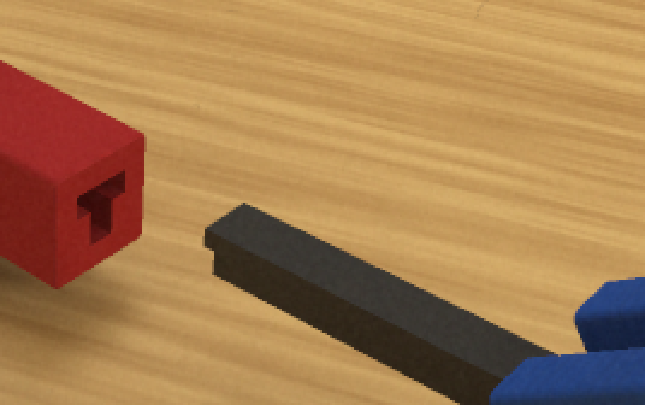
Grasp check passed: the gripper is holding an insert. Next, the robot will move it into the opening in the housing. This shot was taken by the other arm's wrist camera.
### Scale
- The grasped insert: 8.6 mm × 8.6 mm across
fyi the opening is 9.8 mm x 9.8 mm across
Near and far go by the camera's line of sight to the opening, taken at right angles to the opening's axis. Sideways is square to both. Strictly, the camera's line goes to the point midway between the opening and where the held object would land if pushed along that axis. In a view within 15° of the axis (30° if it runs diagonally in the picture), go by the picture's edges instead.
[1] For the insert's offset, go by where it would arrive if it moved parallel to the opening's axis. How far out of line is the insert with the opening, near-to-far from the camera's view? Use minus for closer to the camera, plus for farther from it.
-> -4 mm
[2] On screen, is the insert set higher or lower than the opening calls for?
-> higher
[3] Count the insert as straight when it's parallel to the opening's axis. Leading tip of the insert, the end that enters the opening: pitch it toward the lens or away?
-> Away
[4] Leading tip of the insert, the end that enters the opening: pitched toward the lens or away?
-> Toward the lens
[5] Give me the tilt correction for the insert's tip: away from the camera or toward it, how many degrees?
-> Away from the camera, 1.9°
